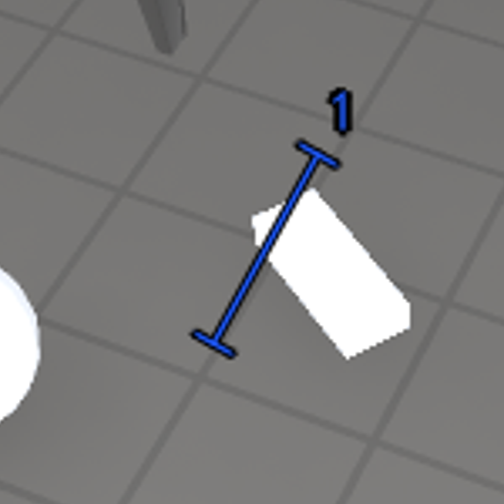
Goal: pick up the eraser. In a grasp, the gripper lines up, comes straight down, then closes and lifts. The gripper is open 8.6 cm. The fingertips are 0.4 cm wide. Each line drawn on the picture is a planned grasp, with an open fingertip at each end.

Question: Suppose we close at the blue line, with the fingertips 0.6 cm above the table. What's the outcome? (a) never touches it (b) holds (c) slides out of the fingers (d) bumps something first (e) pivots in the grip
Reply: c
